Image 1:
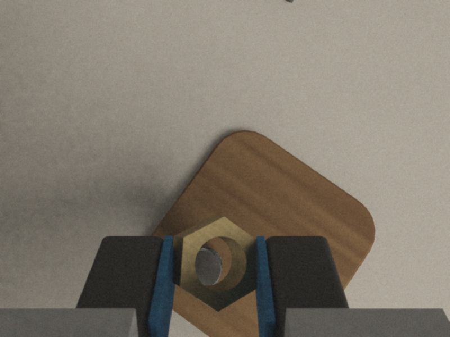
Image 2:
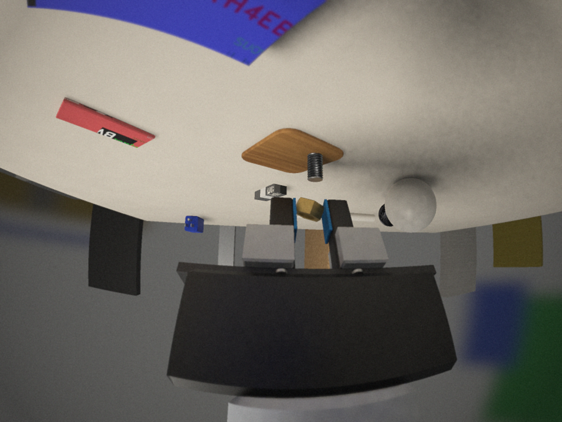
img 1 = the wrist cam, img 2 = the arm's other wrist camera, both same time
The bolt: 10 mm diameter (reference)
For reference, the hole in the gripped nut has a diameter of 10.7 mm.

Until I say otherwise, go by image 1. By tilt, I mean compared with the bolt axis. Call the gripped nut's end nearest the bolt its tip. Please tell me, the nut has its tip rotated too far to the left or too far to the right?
Too far to the left.
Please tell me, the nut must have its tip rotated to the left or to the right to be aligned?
To the right.
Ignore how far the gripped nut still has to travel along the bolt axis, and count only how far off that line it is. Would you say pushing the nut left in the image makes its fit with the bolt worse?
No
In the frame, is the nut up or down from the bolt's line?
It's up from the line in the frame.
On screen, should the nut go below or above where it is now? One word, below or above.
below
